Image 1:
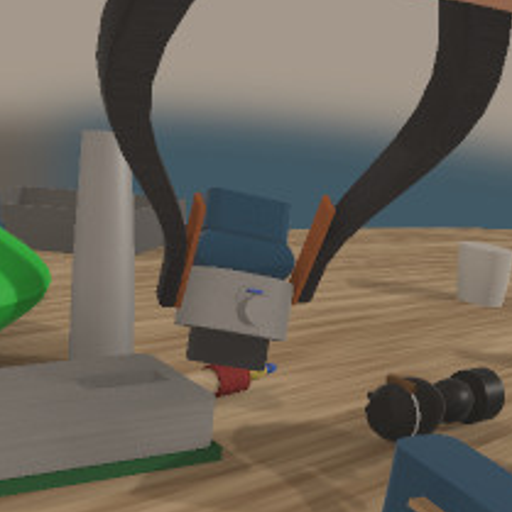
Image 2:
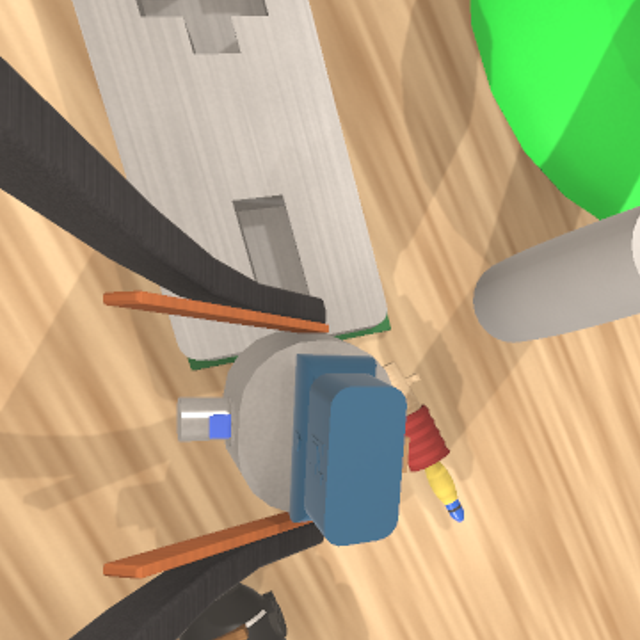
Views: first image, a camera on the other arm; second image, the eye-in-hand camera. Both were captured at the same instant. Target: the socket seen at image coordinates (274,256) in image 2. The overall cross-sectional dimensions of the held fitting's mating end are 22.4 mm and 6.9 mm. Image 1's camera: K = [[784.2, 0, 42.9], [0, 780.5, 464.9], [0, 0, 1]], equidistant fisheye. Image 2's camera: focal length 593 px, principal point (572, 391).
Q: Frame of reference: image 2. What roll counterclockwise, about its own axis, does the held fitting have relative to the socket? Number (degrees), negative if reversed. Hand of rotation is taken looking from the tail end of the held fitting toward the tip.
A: -16

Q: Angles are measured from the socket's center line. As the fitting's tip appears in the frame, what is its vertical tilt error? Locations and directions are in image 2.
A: Tip tilted up

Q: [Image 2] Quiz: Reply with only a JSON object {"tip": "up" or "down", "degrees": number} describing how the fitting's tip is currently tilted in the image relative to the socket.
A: {"tip": "up", "degrees": 9}

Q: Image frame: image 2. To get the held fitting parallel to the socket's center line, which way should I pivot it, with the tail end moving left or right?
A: left

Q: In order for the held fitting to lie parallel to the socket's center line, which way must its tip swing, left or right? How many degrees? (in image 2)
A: 15° right

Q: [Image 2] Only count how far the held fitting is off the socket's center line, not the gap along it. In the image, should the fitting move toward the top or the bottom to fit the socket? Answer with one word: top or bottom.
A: top

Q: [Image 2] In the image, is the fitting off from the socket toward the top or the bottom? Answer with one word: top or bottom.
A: bottom
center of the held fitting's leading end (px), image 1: (224, 366)
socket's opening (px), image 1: (121, 379)
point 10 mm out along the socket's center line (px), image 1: (123, 345)
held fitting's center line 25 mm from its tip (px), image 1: (237, 281)
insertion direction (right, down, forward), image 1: [-0.01, 0.90, 0.43]
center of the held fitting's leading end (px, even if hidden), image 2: (287, 399)
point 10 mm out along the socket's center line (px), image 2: (270, 248)
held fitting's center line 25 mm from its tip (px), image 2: (320, 426)
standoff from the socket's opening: 2.6 mm
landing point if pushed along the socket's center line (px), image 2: (288, 398)
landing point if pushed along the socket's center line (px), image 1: (224, 374)

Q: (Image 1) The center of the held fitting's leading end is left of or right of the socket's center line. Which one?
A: right

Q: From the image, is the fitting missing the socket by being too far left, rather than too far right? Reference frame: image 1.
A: No
